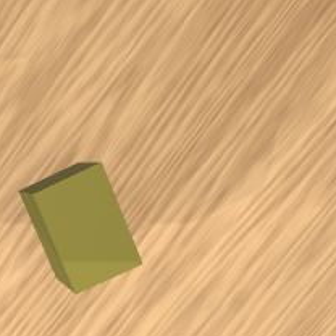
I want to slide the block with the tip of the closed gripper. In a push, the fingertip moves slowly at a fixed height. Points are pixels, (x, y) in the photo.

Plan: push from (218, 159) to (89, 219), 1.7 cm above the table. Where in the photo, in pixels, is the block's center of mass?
(76, 225)

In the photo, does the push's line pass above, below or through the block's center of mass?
Through it

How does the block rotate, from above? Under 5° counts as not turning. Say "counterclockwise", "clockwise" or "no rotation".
no rotation
